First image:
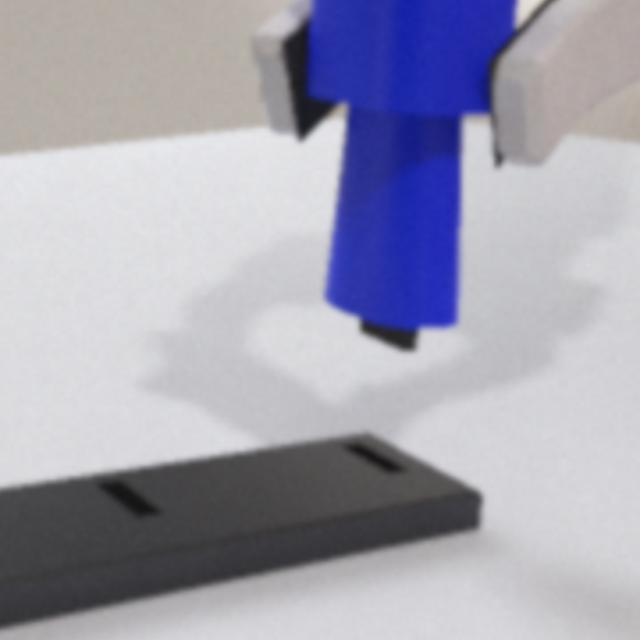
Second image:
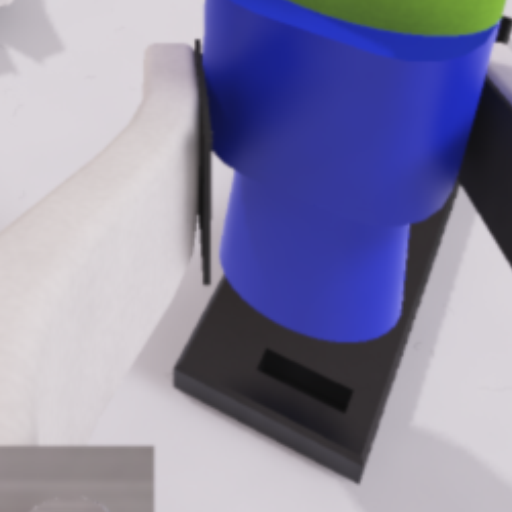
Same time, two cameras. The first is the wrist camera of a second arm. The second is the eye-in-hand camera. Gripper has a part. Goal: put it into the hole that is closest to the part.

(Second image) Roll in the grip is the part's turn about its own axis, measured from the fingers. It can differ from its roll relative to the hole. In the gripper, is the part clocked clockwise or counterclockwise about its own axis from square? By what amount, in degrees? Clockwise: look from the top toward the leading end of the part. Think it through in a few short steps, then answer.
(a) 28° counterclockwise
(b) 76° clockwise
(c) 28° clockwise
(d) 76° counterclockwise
Across its leading end, its midline runs from x=265, y=279 to x=344, y=315
Square in the fingers, that would run from x=262, y=297 to x=346, y=297
So it's rolled about 28° clockwise
So: c

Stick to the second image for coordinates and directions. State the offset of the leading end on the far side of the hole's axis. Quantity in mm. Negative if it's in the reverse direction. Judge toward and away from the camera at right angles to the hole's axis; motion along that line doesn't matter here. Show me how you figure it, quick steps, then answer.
The second image: leading end at x=304, y=297, hole at x=304, y=380
The first image: leading end at x=387, y=342, hole at x=374, y=457
Let g be the gap along the axis, d the offset away from the second image's camera, and s the offset to the right in the second image
s ≈ -2.1 mm
In the second image it looks 11.7 mm out along the axis: 0.48 g + 0.88 d + 0.01 s = 11.7
In the first image it looks 20.0 mm out along the axis: 0.94 g - 0.25 d + 0.22 s = 20.0
Solving: g = 22.1 mm, d = 1.3 mm
So: 1.3

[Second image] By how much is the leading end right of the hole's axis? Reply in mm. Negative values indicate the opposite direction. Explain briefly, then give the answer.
Leading end at x=304, y=297, hole at x=304, y=380
Gap along the axis ≈ 22.1 mm
Pushed straight in, it lands at x=293, y=369
Its miss has a component of 12.7 px left
Scale that way ≈ 5.95 px/mm
Offset = 12.7 / 5.95 = 2.1 mm
So: -2.1
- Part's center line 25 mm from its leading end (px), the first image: x=398, y=195
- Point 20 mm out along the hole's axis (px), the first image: x=382, y=349
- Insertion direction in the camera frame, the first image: [-0.07, 0.93, 0.36]
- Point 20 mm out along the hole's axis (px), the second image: x=315, y=315
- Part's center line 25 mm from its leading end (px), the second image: x=319, y=198
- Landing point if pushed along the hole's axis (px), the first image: x=377, y=462
